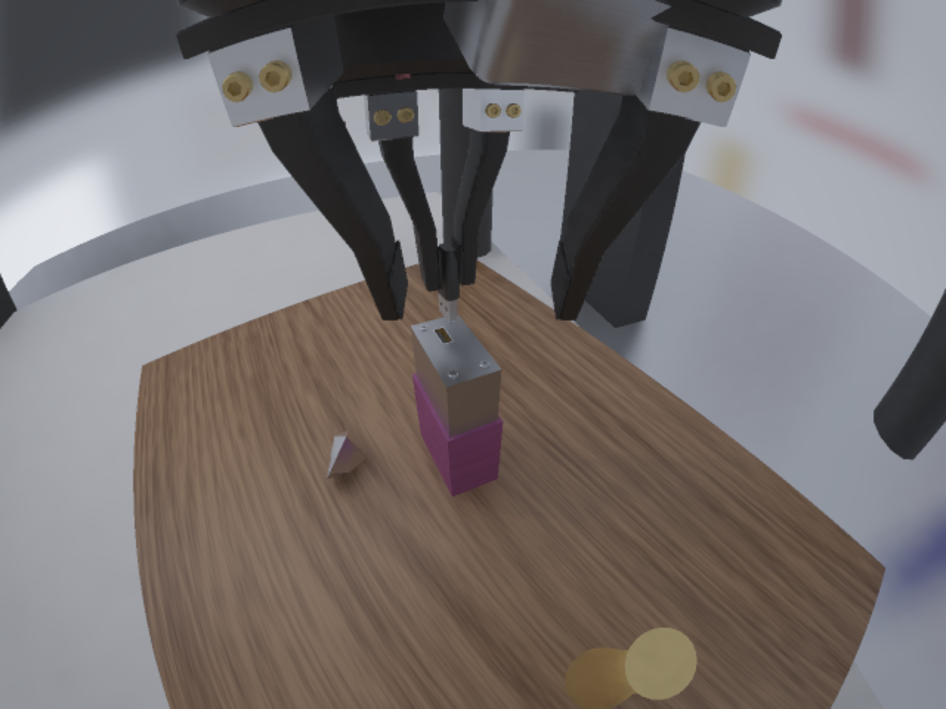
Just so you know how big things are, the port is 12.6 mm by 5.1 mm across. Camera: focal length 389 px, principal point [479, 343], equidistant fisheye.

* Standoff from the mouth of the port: 9 mm
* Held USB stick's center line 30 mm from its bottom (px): [446, 258]
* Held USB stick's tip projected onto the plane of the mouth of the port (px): [448, 330]

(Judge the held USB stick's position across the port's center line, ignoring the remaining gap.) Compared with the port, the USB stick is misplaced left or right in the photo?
Right

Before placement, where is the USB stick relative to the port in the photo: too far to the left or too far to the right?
It's too far to the right.

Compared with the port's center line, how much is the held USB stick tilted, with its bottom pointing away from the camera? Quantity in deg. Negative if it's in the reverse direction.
-1
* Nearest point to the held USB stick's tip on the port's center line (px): [442, 320]
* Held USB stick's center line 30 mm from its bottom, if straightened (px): [446, 259]
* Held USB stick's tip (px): [448, 315]
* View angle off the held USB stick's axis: 57°
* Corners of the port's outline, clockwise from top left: [433, 329], [443, 327], [453, 341], [443, 344]

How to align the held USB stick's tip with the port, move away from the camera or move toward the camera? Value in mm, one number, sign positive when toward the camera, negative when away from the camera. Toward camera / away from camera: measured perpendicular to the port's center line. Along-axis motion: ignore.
4

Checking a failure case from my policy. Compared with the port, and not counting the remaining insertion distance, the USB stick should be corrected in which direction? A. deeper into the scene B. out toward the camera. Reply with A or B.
B

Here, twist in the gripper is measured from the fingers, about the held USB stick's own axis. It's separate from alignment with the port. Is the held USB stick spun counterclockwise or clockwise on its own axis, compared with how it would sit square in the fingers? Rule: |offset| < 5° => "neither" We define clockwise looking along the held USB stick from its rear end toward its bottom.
Counterclockwise
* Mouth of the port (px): [443, 335]

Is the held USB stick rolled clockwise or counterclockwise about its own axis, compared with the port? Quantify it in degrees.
Counterclockwise, 4°
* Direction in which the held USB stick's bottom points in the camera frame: [-0.02, 0.80, 0.60]

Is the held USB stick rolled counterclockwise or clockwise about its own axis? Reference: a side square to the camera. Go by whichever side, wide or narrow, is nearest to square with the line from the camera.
Counterclockwise
